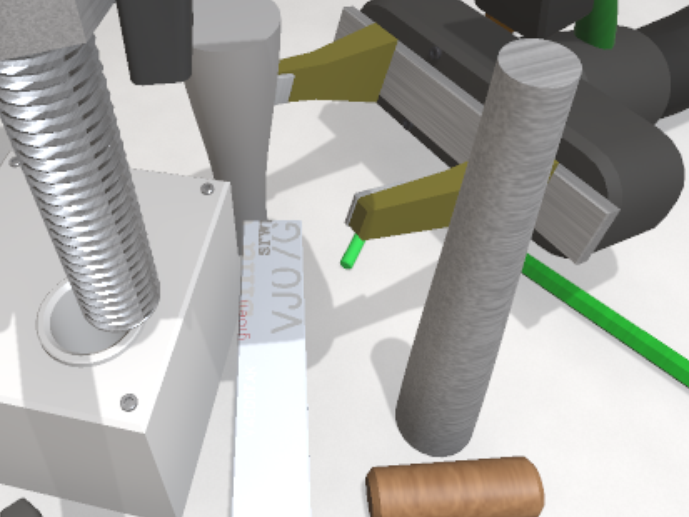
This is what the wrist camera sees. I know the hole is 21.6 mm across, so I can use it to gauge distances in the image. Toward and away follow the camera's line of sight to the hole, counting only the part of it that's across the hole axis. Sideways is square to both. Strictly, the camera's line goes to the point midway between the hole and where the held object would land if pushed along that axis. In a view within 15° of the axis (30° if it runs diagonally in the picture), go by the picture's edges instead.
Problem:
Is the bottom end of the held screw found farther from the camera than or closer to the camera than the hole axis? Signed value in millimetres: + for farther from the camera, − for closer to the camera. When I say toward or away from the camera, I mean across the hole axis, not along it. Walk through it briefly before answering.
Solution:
Bottom at (121, 298), hole at (91, 312)
Gap along the axis ≈ 7.4 mm
Pushed straight in, it lands at (126, 315)
Its miss has a component of 16.2 px closer to the camera
Scale that way ≈ 3.27 px/mm
Offset = 16.2 / 3.27 = 5.0 mm
Answer: -5.0
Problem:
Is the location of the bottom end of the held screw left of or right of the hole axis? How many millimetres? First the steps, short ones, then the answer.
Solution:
Bottom at (121, 298), hole at (91, 312)
Gap along the axis ≈ 7.4 mm
Pushed straight in, it lands at (126, 315)
Its miss has a component of 32.8 px right
Scale that way ≈ 4.09 px/mm
Offset = 32.8 / 4.09 = 8.0 mm
Answer: right, 8.0 mm
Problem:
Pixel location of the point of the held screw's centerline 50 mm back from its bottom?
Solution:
(73, 156)
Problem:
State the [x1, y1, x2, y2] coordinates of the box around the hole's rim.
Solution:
[48, 276, 133, 350]
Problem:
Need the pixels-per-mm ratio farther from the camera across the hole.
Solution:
3.2
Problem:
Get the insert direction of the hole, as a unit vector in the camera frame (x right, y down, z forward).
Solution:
[0.05, 0.71, 0.70]
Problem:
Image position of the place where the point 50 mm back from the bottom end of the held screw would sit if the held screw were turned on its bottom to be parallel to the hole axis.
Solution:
(75, 156)
